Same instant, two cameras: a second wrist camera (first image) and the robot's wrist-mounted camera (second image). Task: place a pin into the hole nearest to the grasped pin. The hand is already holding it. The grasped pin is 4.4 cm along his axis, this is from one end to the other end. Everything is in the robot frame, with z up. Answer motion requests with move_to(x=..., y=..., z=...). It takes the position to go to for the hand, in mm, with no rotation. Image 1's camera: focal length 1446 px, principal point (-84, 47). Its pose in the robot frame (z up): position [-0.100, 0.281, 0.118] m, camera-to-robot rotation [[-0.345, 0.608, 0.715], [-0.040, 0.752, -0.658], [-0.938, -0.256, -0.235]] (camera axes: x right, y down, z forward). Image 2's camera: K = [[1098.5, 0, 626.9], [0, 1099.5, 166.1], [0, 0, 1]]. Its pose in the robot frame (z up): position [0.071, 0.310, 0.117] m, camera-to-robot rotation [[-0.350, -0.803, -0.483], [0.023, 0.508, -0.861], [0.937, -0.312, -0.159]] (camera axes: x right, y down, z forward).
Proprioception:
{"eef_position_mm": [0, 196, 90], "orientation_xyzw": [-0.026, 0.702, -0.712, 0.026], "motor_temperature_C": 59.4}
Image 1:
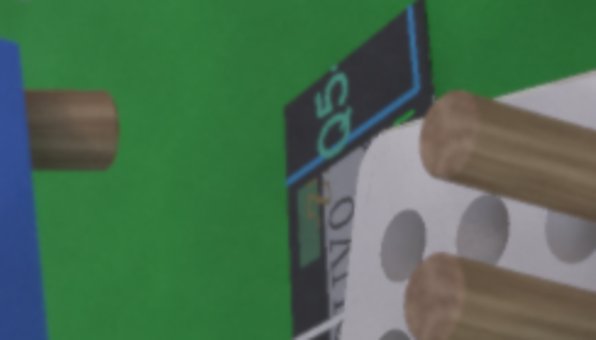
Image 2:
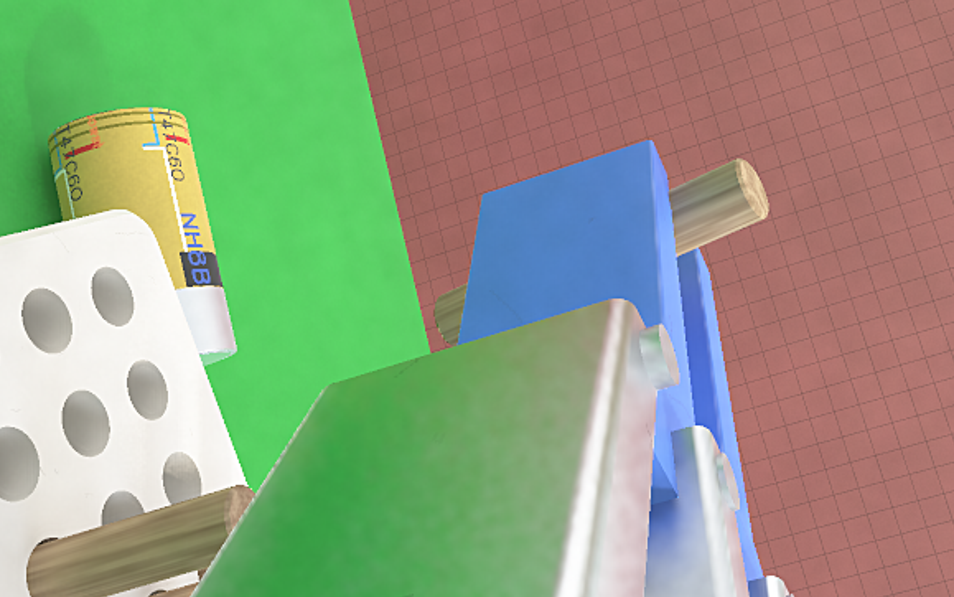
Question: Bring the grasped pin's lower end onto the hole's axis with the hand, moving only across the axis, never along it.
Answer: move_to(x=3, y=194, z=90)

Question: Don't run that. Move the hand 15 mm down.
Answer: move_to(x=0, y=196, z=75)
